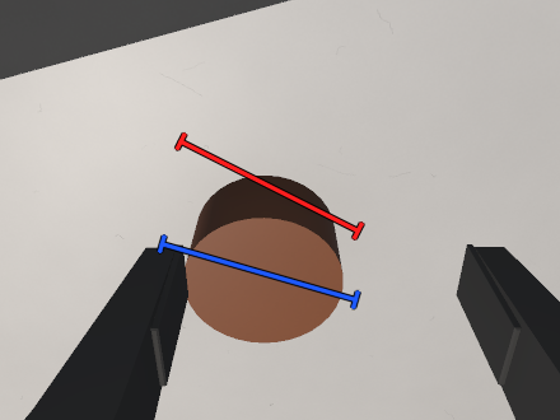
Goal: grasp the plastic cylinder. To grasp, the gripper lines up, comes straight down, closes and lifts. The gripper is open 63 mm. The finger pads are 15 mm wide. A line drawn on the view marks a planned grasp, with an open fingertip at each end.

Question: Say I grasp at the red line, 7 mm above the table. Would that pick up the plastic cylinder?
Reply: No.
